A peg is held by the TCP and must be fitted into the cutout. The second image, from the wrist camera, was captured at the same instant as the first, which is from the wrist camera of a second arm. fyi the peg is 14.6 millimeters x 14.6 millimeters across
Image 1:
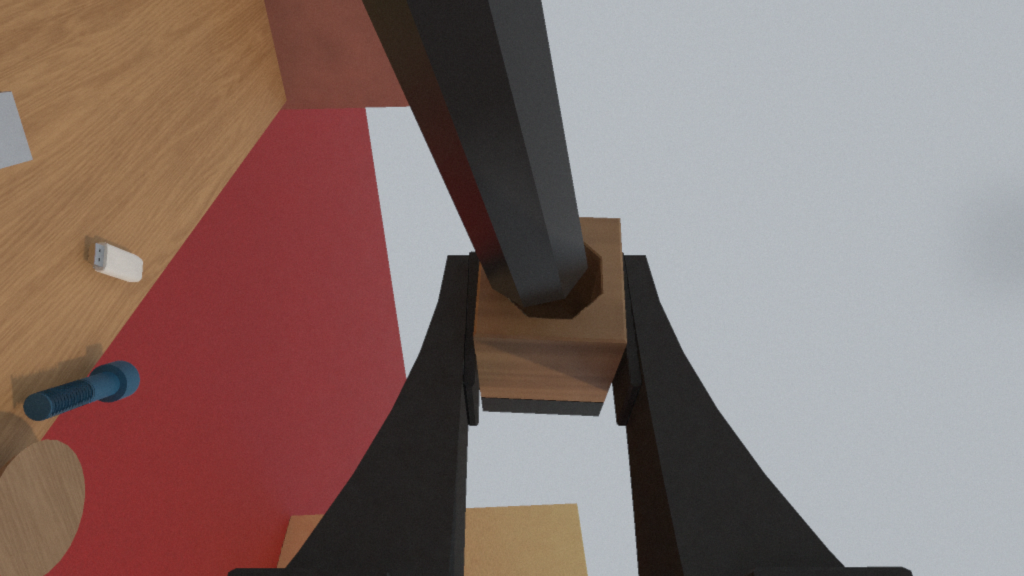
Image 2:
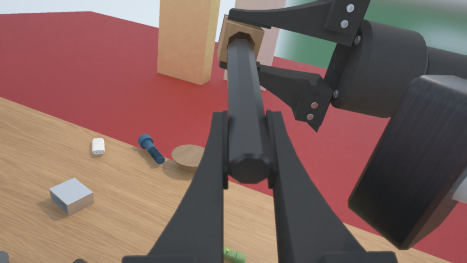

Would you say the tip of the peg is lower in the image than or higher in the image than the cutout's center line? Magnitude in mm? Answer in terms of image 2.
2.0 mm lower
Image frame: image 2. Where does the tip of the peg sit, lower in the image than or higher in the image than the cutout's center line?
lower
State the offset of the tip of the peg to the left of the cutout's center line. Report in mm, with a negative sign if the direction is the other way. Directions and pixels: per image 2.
0.8
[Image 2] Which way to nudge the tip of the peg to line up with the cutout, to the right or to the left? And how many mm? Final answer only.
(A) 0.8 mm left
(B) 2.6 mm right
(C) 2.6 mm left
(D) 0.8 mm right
D
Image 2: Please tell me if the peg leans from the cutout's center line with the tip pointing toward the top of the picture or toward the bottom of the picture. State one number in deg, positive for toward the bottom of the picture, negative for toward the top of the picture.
-10.9
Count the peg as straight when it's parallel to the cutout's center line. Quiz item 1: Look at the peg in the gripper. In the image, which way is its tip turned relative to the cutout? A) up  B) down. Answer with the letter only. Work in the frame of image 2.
A
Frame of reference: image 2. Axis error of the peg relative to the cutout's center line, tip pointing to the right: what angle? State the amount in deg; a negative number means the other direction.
2.6
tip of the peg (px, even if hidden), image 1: [537, 265]
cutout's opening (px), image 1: [551, 273]
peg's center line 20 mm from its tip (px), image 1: [512, 182]
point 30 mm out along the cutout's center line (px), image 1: [565, 136]
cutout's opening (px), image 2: [240, 46]
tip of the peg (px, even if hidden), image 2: [239, 50]
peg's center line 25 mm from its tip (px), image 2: [241, 70]
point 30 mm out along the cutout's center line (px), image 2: [246, 59]
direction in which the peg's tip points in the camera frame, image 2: [-0.02, -0.64, 0.77]
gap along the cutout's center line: 1.7 mm
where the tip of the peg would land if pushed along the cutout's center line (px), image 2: [239, 49]
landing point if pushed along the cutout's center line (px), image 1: [537, 271]
